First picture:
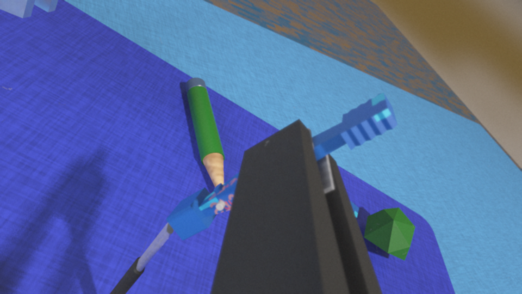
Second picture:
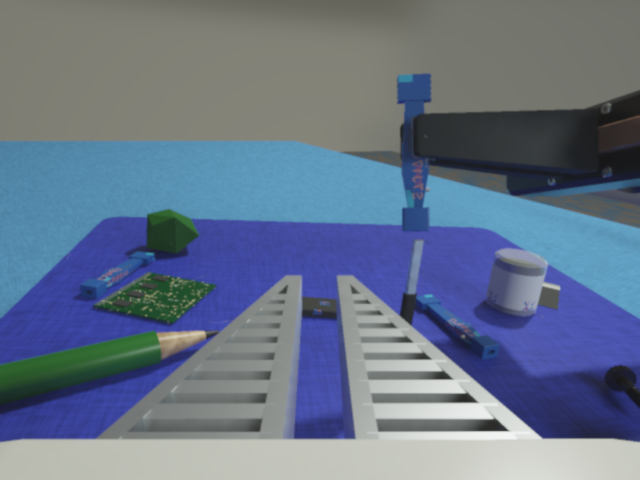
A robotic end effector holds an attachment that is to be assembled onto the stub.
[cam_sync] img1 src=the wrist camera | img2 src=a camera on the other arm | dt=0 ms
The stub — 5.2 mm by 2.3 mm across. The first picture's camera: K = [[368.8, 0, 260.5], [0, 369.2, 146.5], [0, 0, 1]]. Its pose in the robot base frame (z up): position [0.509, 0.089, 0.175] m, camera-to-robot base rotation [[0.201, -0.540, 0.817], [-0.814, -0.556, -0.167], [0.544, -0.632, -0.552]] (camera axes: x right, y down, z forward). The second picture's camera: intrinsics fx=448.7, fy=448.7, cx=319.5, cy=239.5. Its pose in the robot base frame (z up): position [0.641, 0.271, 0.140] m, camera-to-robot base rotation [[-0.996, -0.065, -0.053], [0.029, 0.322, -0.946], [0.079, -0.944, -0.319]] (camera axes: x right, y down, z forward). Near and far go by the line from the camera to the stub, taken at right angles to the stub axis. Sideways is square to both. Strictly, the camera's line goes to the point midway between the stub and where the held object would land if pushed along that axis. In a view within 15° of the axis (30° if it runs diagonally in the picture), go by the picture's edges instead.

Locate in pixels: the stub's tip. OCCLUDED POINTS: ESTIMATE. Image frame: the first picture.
[170, 226]
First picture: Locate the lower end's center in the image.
[181, 220]
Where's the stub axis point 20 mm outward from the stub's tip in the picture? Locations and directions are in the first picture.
[199, 191]
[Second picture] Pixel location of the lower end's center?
[415, 231]
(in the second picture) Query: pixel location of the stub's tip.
[418, 240]
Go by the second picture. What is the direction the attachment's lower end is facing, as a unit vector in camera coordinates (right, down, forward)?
[0.01, 1.00, 0.00]
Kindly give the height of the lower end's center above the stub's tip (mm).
3.7 mm
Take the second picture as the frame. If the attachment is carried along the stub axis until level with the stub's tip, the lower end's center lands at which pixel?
[414, 238]
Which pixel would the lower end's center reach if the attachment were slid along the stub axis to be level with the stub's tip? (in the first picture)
[177, 226]
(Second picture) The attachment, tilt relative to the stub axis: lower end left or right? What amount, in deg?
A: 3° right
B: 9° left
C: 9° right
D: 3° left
C
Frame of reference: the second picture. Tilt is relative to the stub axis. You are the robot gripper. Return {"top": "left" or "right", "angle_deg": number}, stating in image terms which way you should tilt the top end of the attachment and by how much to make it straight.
{"top": "right", "angle_deg": 9}
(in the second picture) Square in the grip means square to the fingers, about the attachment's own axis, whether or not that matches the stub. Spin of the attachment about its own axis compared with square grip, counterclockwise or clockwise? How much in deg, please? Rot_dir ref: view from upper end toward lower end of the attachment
clockwise, 22°
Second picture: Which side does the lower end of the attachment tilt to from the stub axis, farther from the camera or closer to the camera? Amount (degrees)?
closer, 17°
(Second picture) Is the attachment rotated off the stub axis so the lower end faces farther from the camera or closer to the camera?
closer
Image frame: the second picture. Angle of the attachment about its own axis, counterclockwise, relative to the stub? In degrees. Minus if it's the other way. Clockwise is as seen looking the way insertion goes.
-22
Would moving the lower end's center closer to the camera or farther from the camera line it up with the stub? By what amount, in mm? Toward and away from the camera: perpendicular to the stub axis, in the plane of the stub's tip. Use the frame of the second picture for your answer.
closer, 1.1 mm
